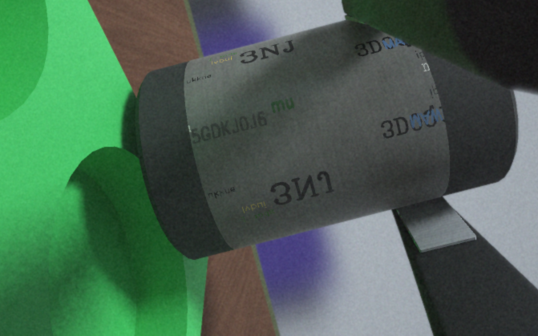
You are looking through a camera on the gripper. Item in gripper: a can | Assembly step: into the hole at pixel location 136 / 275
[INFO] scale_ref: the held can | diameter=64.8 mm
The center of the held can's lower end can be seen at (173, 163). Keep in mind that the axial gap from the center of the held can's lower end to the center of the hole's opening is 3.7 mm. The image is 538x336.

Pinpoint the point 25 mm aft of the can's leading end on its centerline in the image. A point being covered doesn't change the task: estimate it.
(244, 145)
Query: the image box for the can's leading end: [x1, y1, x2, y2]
[135, 78, 202, 254]
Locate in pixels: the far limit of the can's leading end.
(196, 164)
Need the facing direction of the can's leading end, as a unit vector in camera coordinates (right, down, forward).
[-0.97, 0.25, 0.01]
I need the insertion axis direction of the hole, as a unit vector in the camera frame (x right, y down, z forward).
[-0.96, 0.26, 0.06]
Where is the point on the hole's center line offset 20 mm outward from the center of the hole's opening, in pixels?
(211, 256)
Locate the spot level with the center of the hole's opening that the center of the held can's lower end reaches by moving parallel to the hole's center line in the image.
(163, 165)
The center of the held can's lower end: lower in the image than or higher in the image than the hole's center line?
higher
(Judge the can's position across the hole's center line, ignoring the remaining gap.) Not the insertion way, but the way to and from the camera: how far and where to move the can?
32.7 mm closer to the camera
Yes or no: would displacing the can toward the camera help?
Yes
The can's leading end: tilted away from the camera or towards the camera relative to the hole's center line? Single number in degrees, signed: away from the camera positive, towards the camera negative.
-3
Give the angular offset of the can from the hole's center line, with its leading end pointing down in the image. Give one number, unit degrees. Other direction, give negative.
0
